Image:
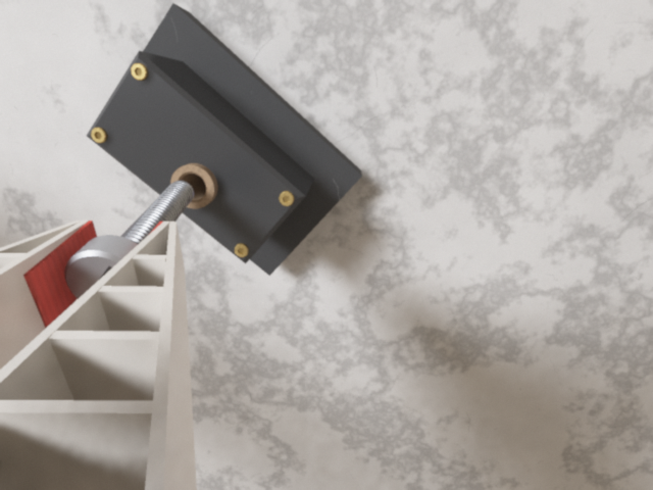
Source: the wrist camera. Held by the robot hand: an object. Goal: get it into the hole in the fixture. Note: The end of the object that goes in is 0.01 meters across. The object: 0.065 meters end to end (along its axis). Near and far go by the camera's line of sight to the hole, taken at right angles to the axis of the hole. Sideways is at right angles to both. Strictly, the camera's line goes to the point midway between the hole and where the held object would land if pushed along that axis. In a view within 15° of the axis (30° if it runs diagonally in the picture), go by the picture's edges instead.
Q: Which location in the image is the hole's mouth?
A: (192, 187)

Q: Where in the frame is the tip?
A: (182, 191)

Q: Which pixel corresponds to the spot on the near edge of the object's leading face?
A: (192, 186)

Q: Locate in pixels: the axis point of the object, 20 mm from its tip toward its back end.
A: (164, 212)

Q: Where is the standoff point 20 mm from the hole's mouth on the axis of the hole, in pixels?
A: (171, 198)

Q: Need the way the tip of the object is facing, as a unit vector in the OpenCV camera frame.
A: [-0.01, -0.48, 0.88]

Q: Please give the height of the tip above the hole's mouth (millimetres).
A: 5.6

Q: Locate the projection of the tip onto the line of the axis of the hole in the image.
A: (186, 190)

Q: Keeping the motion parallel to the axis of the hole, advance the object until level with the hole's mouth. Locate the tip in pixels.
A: (187, 188)

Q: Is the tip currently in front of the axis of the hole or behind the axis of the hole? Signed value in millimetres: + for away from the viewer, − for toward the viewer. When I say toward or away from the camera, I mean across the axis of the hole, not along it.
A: 2.2

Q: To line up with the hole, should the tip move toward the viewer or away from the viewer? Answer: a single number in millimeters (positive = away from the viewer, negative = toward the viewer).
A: -2.2

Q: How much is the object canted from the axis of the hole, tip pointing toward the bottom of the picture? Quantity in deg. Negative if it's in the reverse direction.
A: -9.9

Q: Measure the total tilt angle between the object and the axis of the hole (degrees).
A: 9.9
